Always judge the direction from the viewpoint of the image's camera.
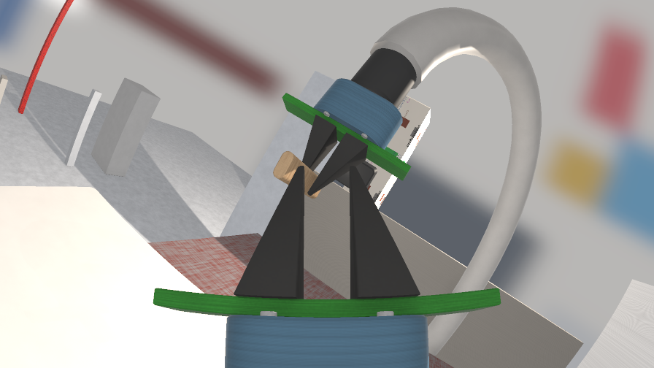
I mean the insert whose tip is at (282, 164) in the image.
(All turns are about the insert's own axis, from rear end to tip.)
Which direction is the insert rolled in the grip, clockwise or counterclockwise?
Counterclockwise
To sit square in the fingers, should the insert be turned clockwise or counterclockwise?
Clockwise
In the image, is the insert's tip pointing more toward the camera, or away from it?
Toward
